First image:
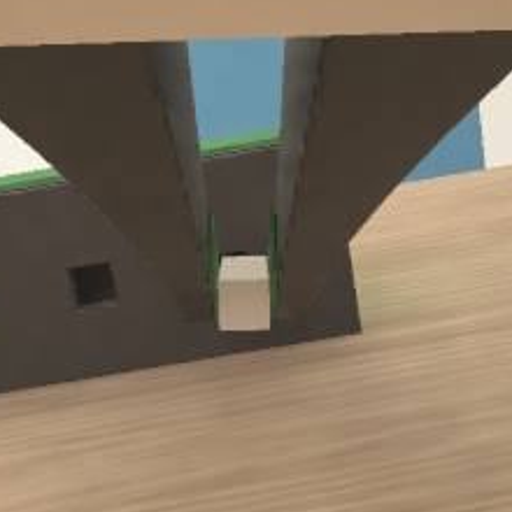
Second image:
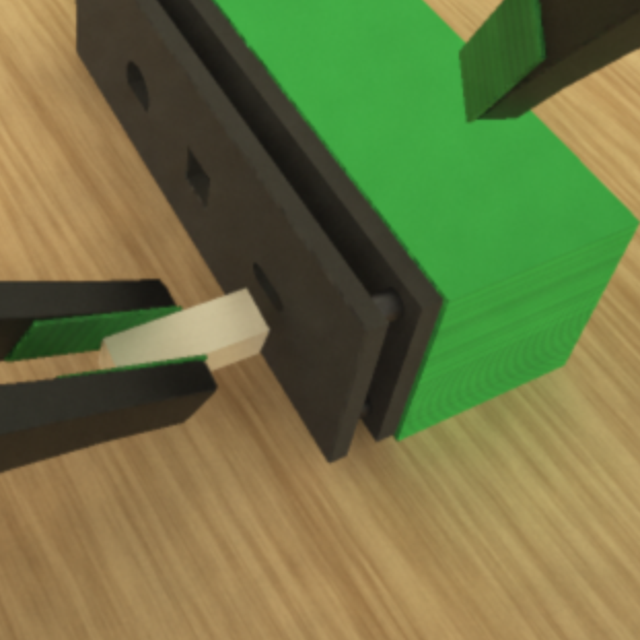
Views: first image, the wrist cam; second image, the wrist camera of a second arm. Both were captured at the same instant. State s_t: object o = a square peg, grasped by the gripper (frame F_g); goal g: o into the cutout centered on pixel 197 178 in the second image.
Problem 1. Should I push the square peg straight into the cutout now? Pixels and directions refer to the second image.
Not yet. Swing the square peg's back end 2 deg away from the viewer, pivoting on its leading end. Turn it 8 deg anticlockwise, as seen from its back end. Shift the square peg 2.7 cm toward the top of the picture and 1.5 cm away from the viewer. Then push it straight in.
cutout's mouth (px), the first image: [92, 286]
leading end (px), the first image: [244, 277]
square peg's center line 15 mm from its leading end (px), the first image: [244, 291]
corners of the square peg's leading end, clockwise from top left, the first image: [222, 257], [265, 255], [267, 298], [224, 299]
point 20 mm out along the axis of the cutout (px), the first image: [73, 311]
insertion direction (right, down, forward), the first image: [-0.01, -0.22, 0.98]
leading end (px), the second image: [252, 320]
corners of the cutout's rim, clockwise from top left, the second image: [188, 148], [209, 179], [206, 209], [185, 178]
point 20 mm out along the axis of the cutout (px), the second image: [101, 211]
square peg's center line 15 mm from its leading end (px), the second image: [176, 348]
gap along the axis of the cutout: 0.5 cm
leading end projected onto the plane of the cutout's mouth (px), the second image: [276, 311]
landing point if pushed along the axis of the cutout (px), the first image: [244, 272]
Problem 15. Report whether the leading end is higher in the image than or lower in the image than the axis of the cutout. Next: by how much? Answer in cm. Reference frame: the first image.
0.3 cm higher
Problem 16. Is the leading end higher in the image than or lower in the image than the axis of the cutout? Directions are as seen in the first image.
higher
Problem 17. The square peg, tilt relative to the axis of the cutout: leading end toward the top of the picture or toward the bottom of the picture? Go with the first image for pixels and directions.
down
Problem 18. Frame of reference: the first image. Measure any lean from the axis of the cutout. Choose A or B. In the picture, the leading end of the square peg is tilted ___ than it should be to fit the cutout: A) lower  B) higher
A
